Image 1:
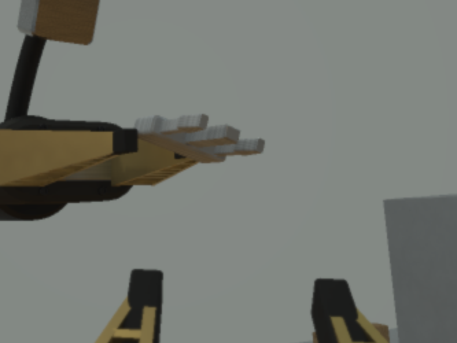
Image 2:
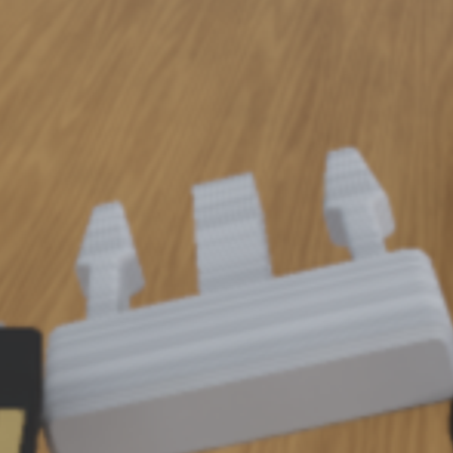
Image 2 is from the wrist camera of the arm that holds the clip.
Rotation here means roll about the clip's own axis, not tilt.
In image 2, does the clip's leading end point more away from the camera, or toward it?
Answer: Away
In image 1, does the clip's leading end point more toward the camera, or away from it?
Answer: Toward
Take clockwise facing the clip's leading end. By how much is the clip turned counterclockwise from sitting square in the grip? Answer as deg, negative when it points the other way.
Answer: -17.2
